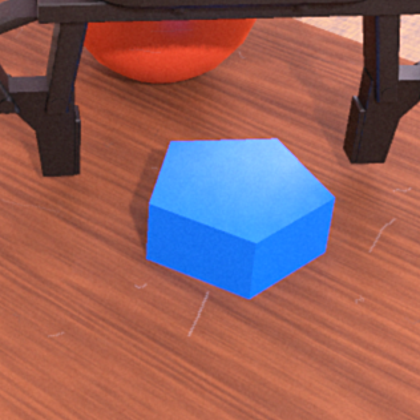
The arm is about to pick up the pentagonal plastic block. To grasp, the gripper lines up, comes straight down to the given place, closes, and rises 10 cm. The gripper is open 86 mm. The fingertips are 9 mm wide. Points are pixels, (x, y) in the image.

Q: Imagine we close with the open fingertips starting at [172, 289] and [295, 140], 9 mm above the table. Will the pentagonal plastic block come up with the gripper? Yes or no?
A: Yes
